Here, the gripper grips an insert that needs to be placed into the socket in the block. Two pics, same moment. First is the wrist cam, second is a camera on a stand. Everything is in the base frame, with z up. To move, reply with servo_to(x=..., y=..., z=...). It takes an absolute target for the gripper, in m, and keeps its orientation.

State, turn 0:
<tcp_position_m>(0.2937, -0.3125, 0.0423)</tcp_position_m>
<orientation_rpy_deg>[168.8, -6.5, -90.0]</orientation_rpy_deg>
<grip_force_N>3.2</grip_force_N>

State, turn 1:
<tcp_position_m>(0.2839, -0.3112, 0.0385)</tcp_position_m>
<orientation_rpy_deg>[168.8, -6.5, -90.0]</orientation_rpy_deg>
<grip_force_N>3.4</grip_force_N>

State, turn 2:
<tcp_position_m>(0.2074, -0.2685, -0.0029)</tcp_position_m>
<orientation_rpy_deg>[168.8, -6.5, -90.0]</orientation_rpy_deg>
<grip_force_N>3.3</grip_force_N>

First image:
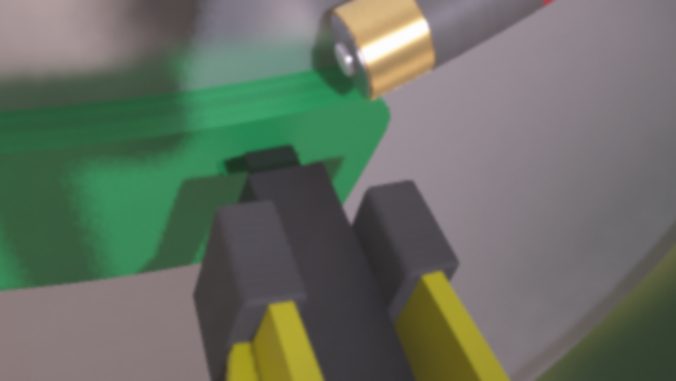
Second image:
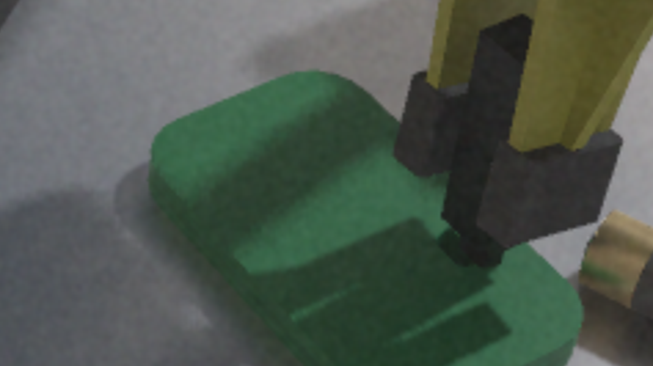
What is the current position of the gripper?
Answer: (0.2074, -0.2685, -0.0029)
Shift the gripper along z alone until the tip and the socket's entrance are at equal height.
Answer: servo_to(x=0.2074, y=-0.2685, z=-0.0032)
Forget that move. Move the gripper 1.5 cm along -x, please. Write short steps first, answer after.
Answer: Now at (0.2074, -0.2685, -0.0029)
Move by (-0.0150, 0.0000, 0.0000)
x: 0.2074 - 0.0150 = 0.1924
y: -0.2685 + 0.0000 = -0.2685
z: -0.0029 + 0.0000 = -0.0029
Answer: servo_to(x=0.1924, y=-0.2685, z=-0.0029)
